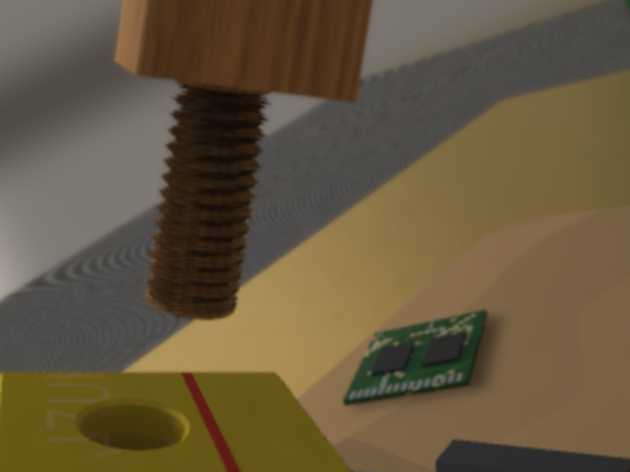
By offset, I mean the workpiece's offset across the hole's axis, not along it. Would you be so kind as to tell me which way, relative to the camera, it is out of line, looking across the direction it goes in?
Away from the camera
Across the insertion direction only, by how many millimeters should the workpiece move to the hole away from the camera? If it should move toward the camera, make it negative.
-8.0 mm
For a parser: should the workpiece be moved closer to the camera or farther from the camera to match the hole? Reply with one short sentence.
It should be moved closer to the camera.
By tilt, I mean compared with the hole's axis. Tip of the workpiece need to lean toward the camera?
Yes
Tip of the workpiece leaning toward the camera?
No
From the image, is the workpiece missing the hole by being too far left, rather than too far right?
No
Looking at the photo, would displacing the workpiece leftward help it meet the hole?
Yes
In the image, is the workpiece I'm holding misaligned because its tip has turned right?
No
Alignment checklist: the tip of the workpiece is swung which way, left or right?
left
